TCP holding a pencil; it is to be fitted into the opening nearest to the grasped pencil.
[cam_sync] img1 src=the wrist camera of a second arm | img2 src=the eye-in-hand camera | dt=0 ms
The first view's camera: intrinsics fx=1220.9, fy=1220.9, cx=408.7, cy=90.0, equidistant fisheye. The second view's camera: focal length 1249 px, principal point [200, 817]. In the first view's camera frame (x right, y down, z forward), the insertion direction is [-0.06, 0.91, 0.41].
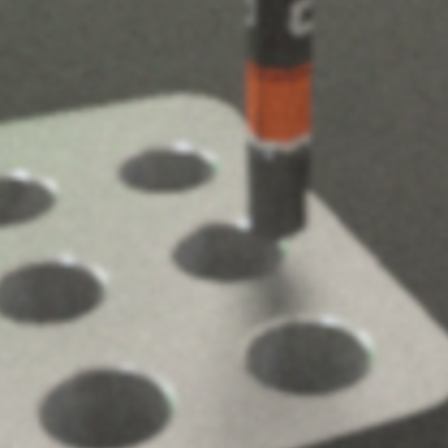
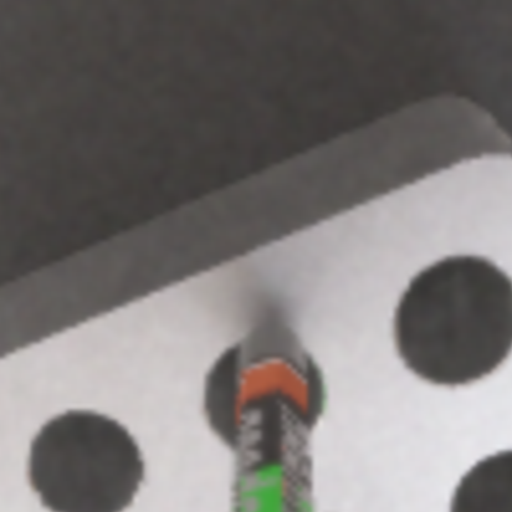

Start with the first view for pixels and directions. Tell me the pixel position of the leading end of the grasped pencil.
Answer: [277, 229]

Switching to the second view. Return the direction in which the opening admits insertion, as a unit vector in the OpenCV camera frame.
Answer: [0.05, -0.60, 0.80]

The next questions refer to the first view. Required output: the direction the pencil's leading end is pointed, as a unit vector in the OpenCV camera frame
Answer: [-0.06, 0.91, 0.41]

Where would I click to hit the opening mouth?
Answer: [228, 250]

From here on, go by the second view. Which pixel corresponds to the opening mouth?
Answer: [264, 399]

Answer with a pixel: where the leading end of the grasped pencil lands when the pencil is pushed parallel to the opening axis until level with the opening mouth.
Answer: [271, 346]

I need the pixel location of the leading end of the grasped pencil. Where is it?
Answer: [271, 355]

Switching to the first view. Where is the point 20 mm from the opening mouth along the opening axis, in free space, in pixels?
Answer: [226, 107]

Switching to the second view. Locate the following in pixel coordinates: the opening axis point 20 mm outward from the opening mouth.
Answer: [263, 462]

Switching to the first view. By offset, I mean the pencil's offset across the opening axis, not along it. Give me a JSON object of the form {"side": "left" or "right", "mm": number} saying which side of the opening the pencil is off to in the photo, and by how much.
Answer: {"side": "right", "mm": 6.2}

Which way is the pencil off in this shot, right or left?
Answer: It's off to the right.

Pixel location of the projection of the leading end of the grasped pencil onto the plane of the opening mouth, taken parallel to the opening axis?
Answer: [277, 252]

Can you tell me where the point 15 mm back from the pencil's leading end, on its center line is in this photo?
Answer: [278, 121]

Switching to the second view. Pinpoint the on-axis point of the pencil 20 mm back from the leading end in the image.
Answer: [271, 415]
